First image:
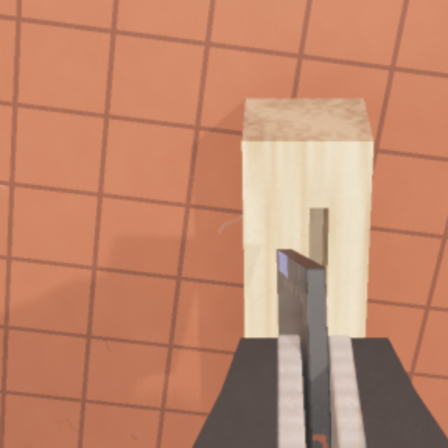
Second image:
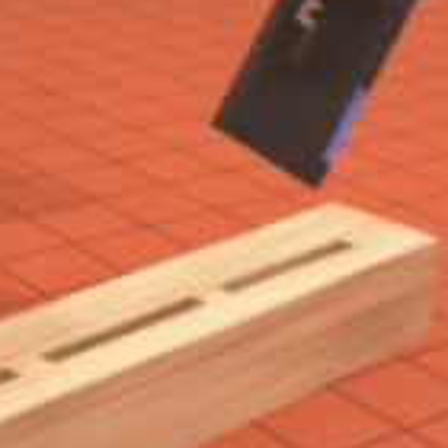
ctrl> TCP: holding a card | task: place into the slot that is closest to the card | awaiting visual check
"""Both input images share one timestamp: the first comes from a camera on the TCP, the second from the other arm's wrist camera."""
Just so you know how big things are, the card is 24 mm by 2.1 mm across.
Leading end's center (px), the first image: (286, 340)
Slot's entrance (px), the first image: (317, 279)
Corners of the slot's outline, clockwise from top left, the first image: (309, 207), (329, 207), (325, 346), (307, 346)
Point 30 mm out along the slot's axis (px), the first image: (329, 442)
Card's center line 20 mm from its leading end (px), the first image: (304, 371)
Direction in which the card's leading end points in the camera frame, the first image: [-0.09, 0.20, 0.97]
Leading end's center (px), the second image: (266, 159)
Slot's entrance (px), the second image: (289, 265)
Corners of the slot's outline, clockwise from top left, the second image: (215, 287), (340, 239), (356, 245), (232, 294)
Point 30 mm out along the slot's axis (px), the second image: (306, 36)
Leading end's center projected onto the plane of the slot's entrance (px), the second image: (259, 254)
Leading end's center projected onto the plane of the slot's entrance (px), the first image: (285, 280)
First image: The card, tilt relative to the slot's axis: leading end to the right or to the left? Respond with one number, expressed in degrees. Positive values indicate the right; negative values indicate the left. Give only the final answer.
-7
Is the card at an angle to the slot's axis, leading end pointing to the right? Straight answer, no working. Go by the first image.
No
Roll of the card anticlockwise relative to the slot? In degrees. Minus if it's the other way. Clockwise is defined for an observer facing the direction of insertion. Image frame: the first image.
0
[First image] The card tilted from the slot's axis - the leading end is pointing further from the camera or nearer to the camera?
Further
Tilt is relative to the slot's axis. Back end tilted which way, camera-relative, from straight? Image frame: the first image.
Toward the camera.
